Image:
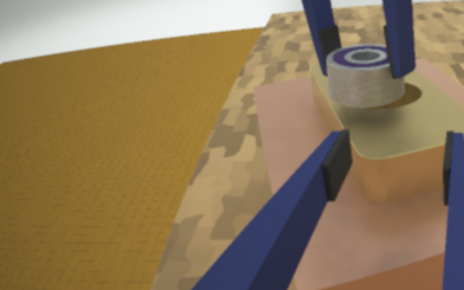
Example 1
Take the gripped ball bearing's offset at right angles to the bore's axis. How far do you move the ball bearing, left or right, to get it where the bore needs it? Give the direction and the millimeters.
9.7 mm right
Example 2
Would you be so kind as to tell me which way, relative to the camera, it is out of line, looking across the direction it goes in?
Toward the camera
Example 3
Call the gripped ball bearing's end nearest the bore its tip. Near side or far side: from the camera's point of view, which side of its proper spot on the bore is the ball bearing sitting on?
Near side
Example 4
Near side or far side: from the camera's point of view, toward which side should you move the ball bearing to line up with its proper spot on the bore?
Far side
